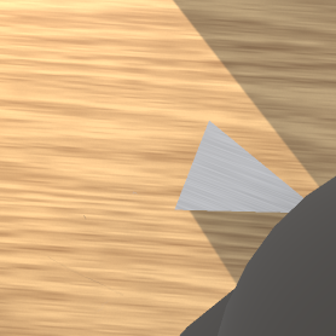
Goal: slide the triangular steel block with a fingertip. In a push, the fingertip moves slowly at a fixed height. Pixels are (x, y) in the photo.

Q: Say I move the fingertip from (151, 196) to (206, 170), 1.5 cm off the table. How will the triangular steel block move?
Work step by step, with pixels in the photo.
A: In the photo, it goes mostly right.
The center of mass is at (236, 181).
The push's line passes above the center of mass.
Pushing right, above the center of mass, turns it clockwise.
Answer: It slides, and turns clockwise by about 15° (seen from above).
